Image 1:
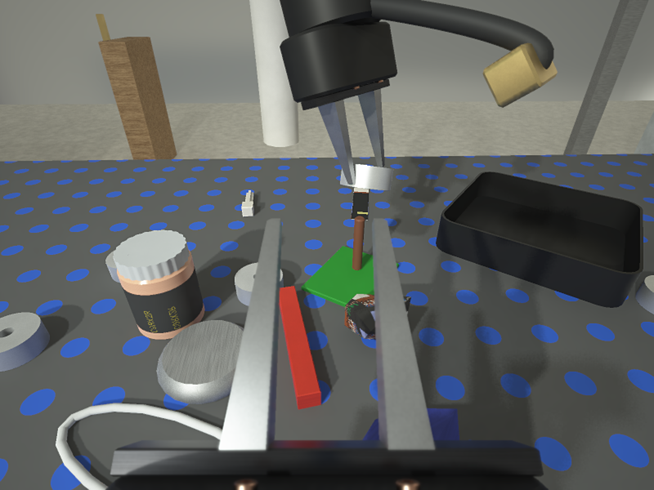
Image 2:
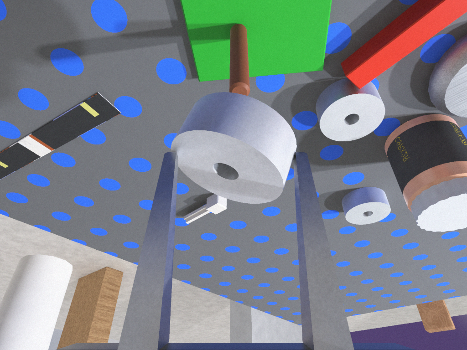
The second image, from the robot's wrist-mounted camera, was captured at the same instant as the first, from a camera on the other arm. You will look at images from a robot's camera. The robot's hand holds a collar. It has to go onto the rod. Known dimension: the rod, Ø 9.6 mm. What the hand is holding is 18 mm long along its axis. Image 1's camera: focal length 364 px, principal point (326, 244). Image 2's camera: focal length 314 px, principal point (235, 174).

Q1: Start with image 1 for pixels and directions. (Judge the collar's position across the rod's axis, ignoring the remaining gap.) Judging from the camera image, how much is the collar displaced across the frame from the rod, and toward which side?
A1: 2.9 mm toward the right

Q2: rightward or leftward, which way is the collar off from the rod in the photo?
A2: rightward

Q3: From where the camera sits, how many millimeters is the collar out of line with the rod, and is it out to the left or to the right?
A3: 2.9 mm, to the right

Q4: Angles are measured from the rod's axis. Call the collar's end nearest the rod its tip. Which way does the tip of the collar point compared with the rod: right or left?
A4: Left

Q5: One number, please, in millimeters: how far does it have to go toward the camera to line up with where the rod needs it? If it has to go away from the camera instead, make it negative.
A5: -2.4 mm

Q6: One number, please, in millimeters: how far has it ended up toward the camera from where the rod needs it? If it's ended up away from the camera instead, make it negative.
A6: +2.4 mm

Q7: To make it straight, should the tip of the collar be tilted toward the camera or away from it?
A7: The tip should be tilted 21° away from the camera.
